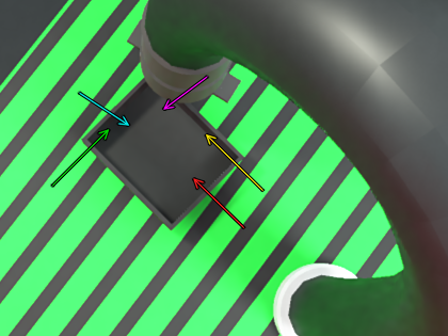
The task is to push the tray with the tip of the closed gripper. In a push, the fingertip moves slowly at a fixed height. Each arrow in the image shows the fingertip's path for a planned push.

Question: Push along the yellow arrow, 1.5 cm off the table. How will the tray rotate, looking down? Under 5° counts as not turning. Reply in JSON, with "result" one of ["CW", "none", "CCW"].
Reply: {"result": "CCW"}
